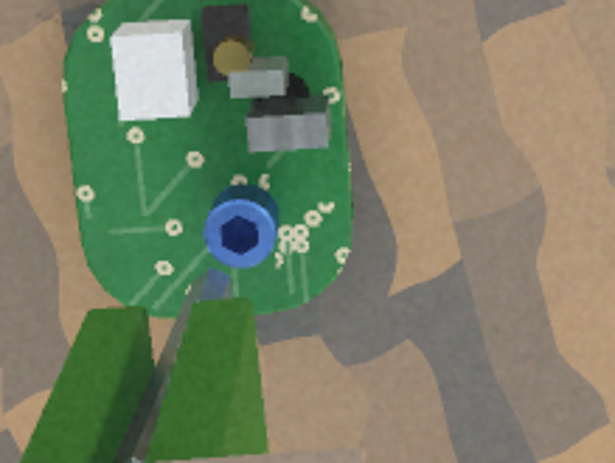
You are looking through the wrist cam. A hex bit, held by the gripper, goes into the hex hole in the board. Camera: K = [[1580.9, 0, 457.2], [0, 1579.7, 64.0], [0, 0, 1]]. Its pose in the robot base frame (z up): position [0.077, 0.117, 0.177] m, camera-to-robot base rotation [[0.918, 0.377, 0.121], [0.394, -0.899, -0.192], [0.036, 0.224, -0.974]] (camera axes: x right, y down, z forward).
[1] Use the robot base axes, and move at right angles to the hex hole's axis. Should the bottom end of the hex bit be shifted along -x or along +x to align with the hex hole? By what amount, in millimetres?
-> +x, 0.7 mm
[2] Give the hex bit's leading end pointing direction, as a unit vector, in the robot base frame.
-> [0.03, -0.05, -1.00]
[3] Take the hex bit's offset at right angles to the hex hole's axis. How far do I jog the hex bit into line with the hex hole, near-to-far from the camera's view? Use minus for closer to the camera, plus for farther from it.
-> -3.8 mm
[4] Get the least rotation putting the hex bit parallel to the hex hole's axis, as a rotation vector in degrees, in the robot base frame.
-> [3, 2, 0]
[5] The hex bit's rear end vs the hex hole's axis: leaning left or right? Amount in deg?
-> left, 1.3°
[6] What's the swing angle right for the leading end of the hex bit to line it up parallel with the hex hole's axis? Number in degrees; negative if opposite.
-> -1.3
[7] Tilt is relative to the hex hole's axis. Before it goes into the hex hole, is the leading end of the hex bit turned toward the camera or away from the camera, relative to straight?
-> away
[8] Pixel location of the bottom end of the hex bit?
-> [213, 286]
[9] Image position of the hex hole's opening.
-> [239, 235]
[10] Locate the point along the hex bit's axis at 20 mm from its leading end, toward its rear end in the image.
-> [187, 352]
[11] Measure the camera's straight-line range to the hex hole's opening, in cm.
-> 17.7 cm
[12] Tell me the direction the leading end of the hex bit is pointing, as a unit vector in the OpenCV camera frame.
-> [-0.03, -0.17, 0.99]
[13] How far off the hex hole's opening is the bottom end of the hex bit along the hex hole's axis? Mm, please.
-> 6.8 mm
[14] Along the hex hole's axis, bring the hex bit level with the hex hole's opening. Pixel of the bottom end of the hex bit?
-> [220, 264]
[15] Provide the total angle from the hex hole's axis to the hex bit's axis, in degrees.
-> 3.3°
